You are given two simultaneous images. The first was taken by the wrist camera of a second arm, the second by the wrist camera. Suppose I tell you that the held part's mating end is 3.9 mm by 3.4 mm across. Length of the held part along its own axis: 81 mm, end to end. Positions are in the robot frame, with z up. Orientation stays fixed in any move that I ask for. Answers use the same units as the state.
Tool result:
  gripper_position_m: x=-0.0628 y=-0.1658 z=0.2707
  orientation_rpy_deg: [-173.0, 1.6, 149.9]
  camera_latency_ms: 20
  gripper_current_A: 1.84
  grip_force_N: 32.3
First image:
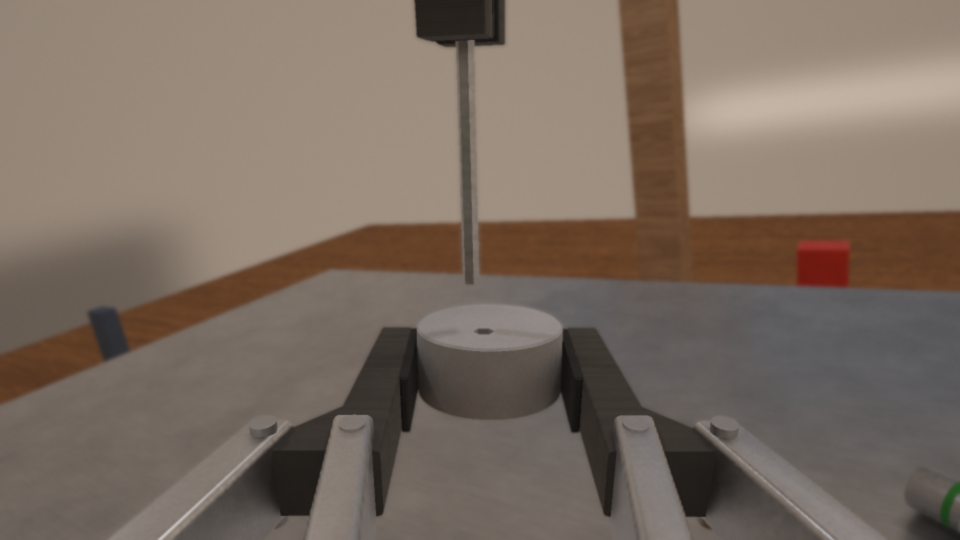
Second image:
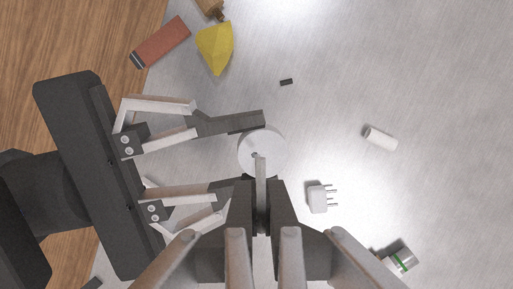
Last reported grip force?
32.3 N
